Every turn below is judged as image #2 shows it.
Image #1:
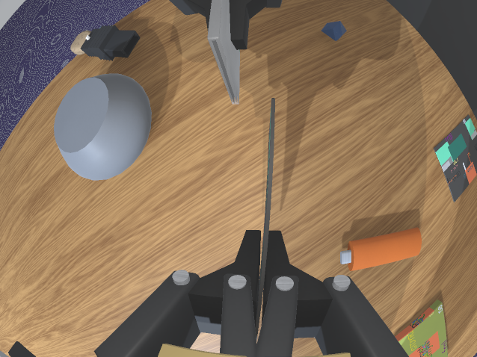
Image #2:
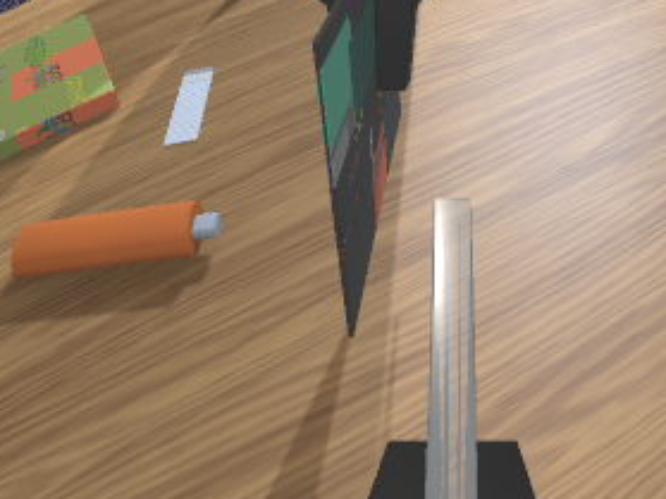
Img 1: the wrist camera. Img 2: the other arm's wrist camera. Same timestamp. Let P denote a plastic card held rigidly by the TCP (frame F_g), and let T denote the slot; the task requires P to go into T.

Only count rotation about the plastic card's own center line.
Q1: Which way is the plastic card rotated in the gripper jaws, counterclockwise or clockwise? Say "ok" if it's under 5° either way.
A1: ok
